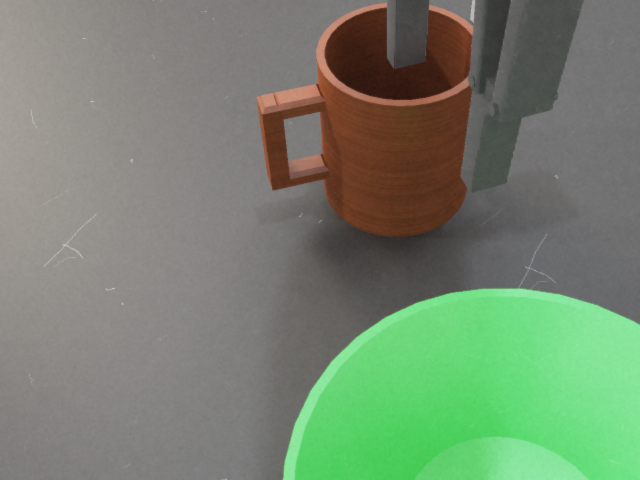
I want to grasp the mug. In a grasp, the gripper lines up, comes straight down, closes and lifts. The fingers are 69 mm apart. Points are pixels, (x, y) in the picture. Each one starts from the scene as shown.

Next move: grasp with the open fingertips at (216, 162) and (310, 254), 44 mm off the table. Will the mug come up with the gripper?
No.

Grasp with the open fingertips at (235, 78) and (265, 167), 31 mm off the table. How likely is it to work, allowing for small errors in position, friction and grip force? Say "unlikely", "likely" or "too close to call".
unlikely

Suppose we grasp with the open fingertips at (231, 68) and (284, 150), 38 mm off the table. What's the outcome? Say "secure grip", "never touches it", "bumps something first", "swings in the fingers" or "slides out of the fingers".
bumps something first
